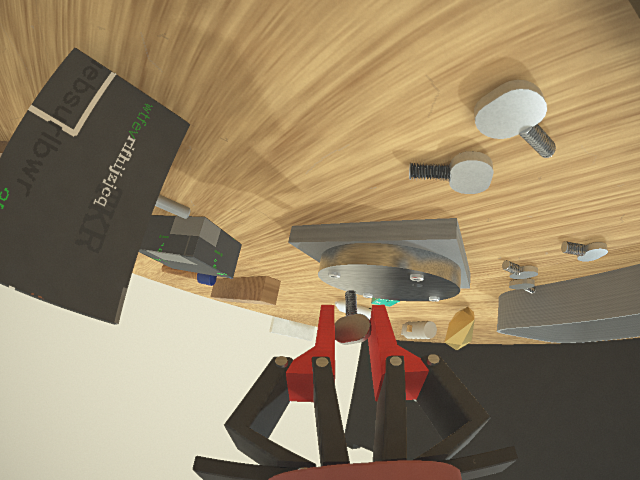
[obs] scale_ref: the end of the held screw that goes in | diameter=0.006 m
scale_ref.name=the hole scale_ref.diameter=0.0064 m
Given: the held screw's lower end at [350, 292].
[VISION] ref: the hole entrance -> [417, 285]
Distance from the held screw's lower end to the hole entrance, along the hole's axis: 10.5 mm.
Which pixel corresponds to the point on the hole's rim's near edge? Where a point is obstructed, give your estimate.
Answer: [418, 284]

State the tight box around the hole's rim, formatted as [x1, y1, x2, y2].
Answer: [411, 283, 423, 286]

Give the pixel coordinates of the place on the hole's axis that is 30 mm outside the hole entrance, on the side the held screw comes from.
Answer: [410, 340]

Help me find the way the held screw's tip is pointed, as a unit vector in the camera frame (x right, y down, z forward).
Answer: [0.02, -0.78, 0.62]

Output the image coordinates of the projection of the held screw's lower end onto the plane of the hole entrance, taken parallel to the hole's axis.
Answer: [354, 272]

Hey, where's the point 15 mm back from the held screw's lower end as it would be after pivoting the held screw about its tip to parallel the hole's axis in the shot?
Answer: [345, 321]

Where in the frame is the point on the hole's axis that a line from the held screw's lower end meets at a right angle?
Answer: [415, 304]

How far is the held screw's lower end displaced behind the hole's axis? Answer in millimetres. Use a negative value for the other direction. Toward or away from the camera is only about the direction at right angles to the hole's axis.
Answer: -10.5

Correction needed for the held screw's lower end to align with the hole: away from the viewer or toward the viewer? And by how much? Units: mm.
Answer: 10.5 mm away

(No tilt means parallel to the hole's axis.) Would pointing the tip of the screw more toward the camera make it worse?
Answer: No

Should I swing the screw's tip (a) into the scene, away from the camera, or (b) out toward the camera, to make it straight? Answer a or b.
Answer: b
